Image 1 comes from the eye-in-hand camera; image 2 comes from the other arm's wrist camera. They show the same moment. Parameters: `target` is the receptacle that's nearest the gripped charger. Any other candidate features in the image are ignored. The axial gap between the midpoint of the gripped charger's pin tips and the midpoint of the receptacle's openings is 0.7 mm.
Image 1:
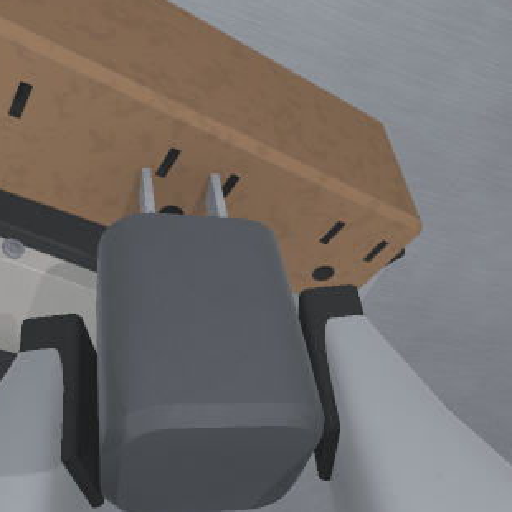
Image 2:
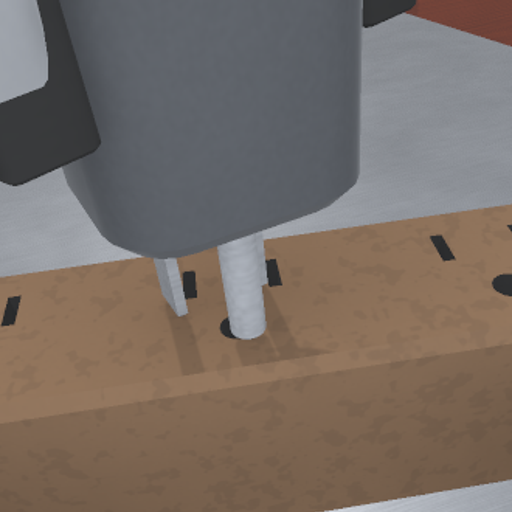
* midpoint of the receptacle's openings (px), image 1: (185, 195)
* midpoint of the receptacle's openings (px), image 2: (234, 299)
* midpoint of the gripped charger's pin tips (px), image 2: (230, 308)
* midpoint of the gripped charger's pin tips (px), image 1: (175, 205)
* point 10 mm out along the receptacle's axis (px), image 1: (188, 231)
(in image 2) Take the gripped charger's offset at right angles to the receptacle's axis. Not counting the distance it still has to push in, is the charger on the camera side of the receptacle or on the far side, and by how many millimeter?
On the camera side, 3 mm.
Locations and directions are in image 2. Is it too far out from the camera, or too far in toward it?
Too far in toward the camera, 3 mm.
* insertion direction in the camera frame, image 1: [-0.13, -0.82, 0.55]
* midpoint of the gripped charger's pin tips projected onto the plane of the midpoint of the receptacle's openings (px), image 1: (175, 203)
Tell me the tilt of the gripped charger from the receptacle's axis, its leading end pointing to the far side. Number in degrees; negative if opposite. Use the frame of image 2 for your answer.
-3
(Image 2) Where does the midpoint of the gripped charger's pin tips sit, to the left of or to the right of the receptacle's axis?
left
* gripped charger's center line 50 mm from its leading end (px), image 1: (205, 424)
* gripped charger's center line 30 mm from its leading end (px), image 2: (194, 86)
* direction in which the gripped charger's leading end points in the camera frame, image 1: [-0.16, -0.80, 0.58]
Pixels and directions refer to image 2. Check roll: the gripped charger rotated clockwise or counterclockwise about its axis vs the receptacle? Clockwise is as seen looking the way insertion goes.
counterclockwise
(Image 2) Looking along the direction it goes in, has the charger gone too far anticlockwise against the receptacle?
Yes
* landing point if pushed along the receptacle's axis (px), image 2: (231, 312)
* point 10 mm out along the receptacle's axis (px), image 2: (225, 241)
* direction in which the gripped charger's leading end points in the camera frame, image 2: [0.07, 0.72, 0.69]
